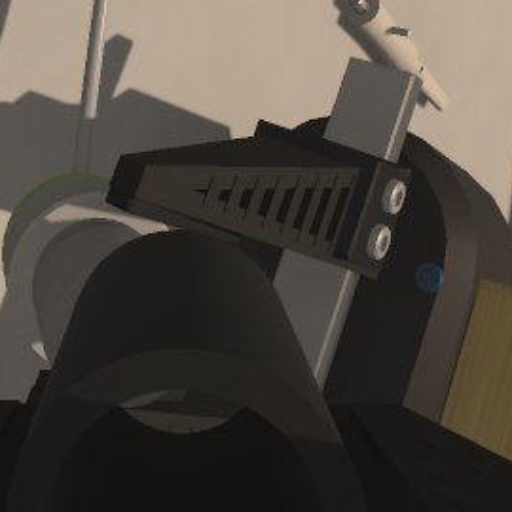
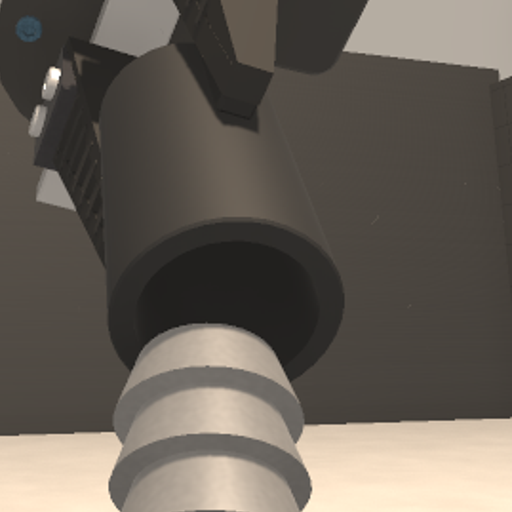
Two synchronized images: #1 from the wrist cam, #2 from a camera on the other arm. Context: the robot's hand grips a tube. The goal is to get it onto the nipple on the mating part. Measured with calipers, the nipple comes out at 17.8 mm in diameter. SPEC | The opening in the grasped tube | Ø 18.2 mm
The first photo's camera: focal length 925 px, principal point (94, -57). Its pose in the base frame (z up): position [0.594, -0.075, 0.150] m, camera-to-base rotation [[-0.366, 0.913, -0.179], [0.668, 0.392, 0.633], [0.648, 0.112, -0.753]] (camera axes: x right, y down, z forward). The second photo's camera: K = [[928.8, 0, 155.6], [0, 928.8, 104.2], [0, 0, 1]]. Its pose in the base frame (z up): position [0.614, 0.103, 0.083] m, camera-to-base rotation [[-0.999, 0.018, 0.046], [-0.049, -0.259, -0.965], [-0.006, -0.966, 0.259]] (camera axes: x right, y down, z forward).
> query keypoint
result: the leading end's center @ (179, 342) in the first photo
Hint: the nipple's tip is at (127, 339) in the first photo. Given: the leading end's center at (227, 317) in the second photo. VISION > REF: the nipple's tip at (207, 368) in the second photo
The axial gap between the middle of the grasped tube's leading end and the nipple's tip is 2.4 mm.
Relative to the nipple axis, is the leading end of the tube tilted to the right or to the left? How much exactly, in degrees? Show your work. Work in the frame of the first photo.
Leading end at (179, 342)
30 mm back along its center line: (183, 472)
If it were straight, that would be at (263, 455)
The difference has a component of 78.7 px to the left
At about 13.31 px/mm, that's 78.7 / 13.31 = 5.9 mm
Its back end leans asin(5.9 / 30) = 11° that way, so its leading end points to the right
Final answer: Right, 11°
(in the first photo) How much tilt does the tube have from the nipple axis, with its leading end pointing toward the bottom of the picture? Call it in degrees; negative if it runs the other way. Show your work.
Leading end at (179, 342)
30 mm back along its center line: (183, 472)
If it were straight, that would be at (263, 455)
The difference has a component of 16.2 px toward the bottom of the picture
At about 14.58 px/mm, that's 16.2 / 14.58 = 1.1 mm
Its back end leans asin(1.1 / 30) = 2° that way, so its leading end points toward the top of the picture
Final answer: -2
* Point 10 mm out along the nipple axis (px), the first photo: (142, 367)
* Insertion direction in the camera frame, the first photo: [-0.12, 0.15, 0.98]
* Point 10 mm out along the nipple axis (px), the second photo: (205, 289)
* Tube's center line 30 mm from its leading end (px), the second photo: (193, 157)
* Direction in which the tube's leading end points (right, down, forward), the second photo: [0.07, 0.47, -0.88]
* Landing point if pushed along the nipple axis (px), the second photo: (228, 337)
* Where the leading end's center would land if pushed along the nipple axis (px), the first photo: (174, 336)
